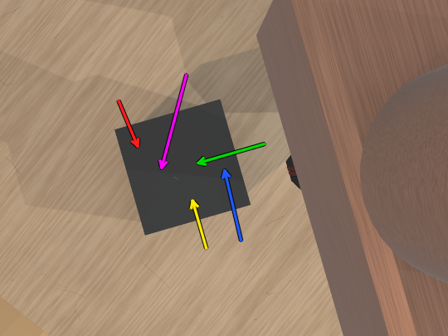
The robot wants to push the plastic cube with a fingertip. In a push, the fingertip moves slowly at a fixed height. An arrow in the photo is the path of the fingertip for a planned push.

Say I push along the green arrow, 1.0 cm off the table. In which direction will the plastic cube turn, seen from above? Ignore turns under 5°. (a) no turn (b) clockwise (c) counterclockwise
a
